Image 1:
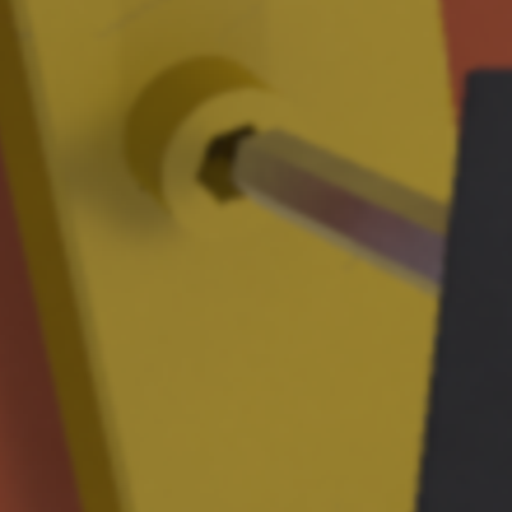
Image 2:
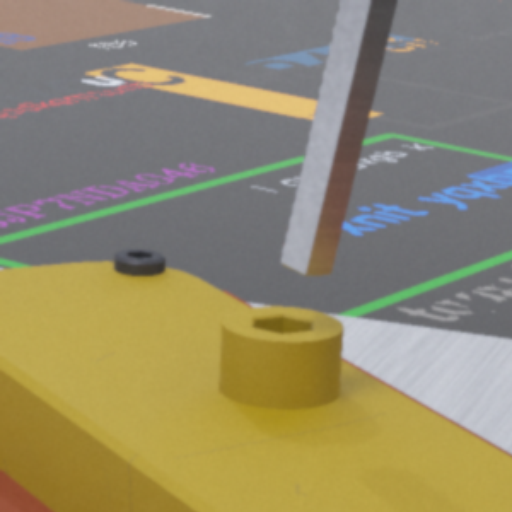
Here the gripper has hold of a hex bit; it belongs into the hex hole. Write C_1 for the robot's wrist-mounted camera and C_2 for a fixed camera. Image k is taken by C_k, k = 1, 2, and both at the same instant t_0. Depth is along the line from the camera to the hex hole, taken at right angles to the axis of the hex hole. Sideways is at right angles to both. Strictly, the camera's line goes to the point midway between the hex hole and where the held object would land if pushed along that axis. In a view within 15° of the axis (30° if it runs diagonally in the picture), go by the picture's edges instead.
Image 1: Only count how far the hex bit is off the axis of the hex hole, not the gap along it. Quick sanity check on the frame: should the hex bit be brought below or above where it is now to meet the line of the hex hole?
Below
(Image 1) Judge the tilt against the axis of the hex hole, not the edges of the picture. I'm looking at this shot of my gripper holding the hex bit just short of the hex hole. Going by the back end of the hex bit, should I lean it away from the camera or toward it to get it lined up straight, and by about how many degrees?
Away from the camera, 13°
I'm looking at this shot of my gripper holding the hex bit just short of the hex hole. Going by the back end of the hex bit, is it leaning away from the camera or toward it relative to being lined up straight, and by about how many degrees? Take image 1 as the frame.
Toward the camera, 13°
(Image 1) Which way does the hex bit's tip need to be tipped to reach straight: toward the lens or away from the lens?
Toward the lens, by 13°.
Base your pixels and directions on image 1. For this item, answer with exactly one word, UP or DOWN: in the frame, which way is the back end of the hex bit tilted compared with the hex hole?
UP
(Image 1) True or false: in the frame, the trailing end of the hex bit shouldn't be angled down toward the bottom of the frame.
False
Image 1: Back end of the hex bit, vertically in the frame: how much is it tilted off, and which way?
5°, up
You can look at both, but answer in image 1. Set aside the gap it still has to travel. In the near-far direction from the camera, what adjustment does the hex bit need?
Move it farther from the camera.
